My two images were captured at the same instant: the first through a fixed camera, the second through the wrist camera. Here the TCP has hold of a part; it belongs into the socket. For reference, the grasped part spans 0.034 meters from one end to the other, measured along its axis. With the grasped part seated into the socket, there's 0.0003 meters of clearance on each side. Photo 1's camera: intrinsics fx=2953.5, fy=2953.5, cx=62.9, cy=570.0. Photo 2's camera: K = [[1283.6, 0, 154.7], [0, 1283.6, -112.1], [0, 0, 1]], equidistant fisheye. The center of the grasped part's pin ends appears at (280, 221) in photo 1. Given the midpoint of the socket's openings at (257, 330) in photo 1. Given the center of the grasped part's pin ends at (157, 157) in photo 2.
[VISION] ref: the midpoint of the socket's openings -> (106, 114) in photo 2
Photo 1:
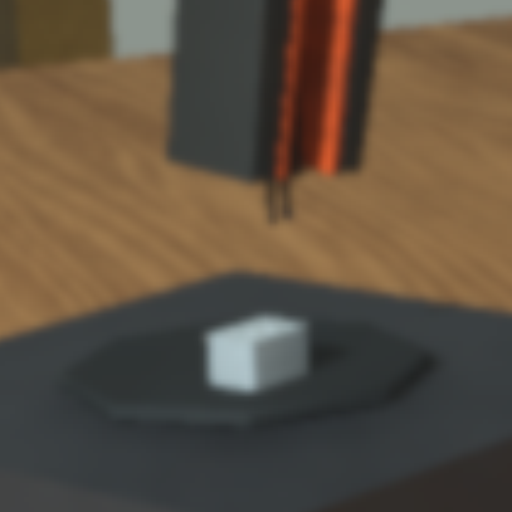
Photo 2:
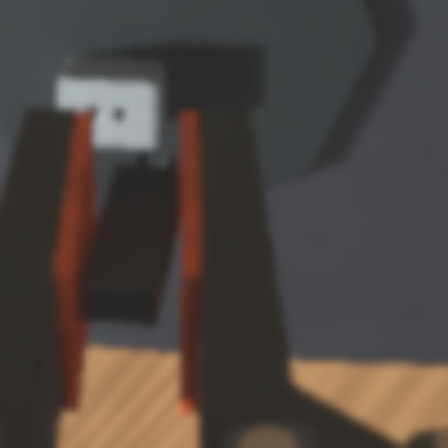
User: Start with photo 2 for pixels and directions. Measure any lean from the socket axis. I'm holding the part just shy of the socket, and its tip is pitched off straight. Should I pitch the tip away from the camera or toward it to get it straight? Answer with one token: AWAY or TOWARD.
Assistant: TOWARD
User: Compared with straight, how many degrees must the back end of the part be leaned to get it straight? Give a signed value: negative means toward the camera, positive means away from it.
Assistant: +2°
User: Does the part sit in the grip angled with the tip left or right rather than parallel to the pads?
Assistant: Right
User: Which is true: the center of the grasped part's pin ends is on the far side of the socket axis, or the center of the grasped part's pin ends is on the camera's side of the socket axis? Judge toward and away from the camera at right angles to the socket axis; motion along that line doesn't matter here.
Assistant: Camera's side
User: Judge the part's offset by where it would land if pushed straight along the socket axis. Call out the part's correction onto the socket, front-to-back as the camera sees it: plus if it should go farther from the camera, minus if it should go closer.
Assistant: +5 mm
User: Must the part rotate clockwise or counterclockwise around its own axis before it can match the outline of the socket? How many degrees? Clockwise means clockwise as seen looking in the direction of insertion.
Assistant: Hard to tell from this view: somewhere between 12° clockwise and 21° counterclockwise. A closer look or another angle would help.
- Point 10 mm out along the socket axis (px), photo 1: (253, 267)
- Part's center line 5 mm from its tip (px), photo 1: (277, 189)
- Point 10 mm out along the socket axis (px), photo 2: (93, 148)
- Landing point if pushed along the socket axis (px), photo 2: (172, 102)
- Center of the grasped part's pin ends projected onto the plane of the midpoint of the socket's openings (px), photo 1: (285, 316)
